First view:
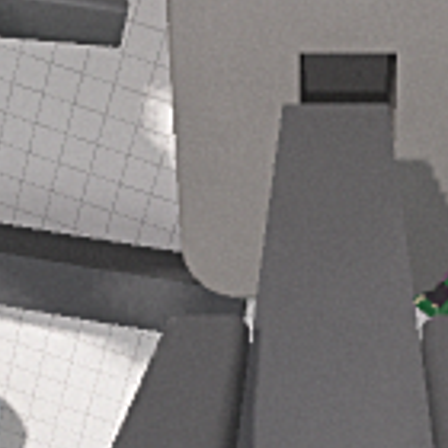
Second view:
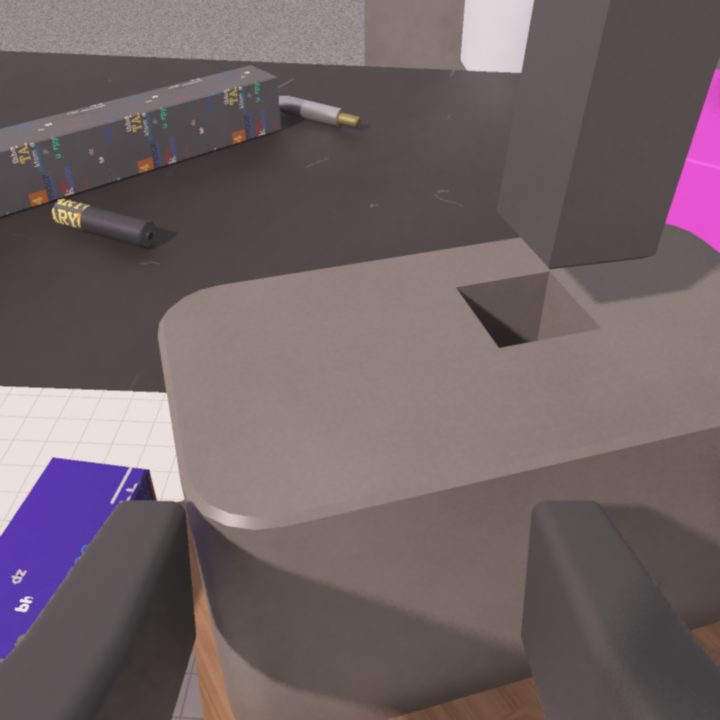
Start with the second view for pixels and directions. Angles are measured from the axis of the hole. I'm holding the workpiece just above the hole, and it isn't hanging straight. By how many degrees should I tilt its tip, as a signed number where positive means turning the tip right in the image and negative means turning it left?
3°

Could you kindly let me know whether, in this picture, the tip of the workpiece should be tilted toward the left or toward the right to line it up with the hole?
The tip should be tilted toward the right.

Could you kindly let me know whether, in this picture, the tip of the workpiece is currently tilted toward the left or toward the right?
The tip is tilted toward the left.

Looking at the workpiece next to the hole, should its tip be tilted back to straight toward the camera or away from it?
Its tip should be tilted back away from the camera.

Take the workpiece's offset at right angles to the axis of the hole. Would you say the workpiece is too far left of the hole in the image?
No

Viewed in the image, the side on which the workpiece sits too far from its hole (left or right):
Right

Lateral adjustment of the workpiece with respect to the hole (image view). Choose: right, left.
Left
